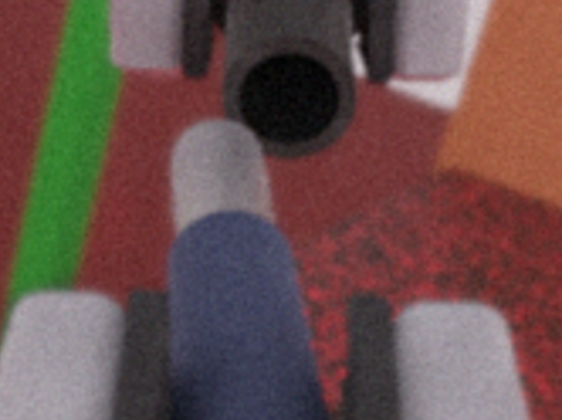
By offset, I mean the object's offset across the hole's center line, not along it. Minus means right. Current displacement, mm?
5.2 mm
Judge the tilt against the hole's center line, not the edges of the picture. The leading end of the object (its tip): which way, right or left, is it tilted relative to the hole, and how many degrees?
Left, 5°
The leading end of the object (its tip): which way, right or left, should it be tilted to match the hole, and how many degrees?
Right, 5°
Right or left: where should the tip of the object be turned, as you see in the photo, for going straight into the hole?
right
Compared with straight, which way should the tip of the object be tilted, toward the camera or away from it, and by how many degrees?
Toward the camera, 5°
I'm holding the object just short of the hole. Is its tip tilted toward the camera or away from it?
Away from the camera.
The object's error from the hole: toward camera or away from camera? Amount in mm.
Away from camera, 3.3 mm.
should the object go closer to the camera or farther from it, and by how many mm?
closer to the camera, 3.3 mm
